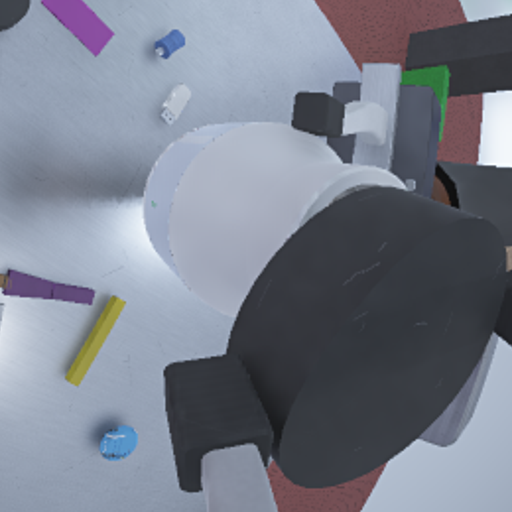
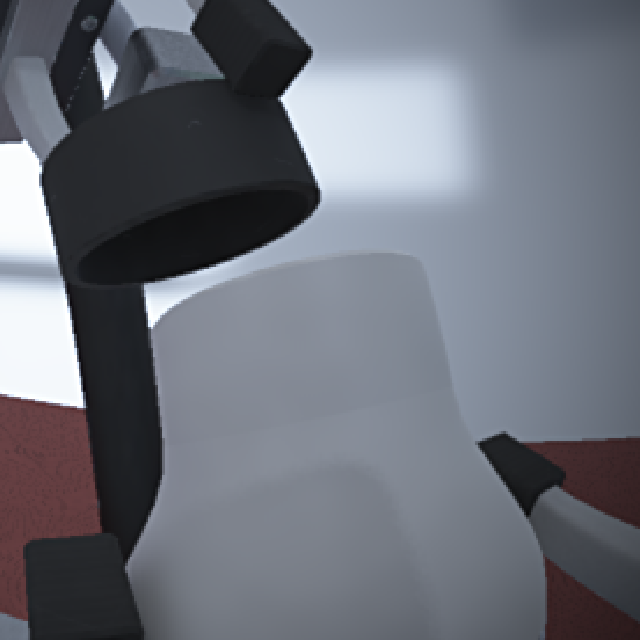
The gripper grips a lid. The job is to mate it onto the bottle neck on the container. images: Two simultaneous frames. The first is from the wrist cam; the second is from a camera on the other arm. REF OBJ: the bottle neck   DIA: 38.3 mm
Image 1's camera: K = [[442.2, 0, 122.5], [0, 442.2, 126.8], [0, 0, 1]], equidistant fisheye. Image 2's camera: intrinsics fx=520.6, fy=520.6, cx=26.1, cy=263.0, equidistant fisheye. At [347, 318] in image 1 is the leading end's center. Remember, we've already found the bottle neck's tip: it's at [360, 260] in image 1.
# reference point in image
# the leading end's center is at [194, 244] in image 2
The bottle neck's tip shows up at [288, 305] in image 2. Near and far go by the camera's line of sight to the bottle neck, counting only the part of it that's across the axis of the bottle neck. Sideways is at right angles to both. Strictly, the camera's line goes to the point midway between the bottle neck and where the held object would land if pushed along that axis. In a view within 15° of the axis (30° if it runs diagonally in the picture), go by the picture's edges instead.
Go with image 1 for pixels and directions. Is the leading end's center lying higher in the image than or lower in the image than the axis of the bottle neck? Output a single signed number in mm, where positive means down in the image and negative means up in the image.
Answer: 10.4
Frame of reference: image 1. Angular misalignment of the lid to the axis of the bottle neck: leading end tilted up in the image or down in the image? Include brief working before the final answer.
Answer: Leading end at [347, 318]
10 mm back along its center line: [387, 349]
If it were straight, that would be at [386, 341]
The difference has a component of 7.4 px down in the image
At about 6.93 px/mm, that's 7.4 / 6.93 = 1.1 mm
Its rear end leans asin(1.1 / 10) = 6° that way, so its leading end points up in the image
So: up
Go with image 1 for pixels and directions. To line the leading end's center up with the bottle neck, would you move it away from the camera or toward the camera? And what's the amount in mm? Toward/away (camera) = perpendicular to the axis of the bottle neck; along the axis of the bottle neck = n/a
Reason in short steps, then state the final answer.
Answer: Image 1: leading end at [347, 318], bottle neck at [360, 260]
Image 2: leading end at [194, 244], bottle neck at [288, 305]
Let g be the gap along the axis, d the offset away from image 1's camera, and s the offset downward in image 1
s ≈ 10.4 mm
In image 1 it looks 2.0 mm out along the axis: 0.69 g + 0.72 d - 0.06 s = 2.0
In image 2 it looks 13.0 mm out along the axis: 0.97 g + 0.23 d + 0.05 s = 13.0
Solving: g = 15.5 mm, d = -11.2 mm
So: 11.2 mm away
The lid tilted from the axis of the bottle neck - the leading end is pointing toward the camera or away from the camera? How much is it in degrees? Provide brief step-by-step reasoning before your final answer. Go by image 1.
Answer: If it were straight, the lid would be seen about 46° from end-on
It's seen about 54° from end-on
Its rear end leans 54 - 46 = 8° away from the camera, so its leading end points toward the camera
So: 8 deg toward
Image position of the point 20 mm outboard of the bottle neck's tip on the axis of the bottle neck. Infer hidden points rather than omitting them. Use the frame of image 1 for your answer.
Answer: [430, 287]
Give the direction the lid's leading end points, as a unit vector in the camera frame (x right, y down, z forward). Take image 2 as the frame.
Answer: [0.20, 0.94, -0.29]
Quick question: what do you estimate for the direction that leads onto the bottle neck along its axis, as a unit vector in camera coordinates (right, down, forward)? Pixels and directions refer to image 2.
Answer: [0.06, 0.92, -0.38]
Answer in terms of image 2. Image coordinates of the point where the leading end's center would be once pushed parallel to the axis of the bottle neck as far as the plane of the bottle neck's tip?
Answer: [211, 337]
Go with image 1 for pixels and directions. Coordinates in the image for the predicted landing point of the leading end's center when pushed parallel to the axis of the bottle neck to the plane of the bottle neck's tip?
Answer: [298, 289]
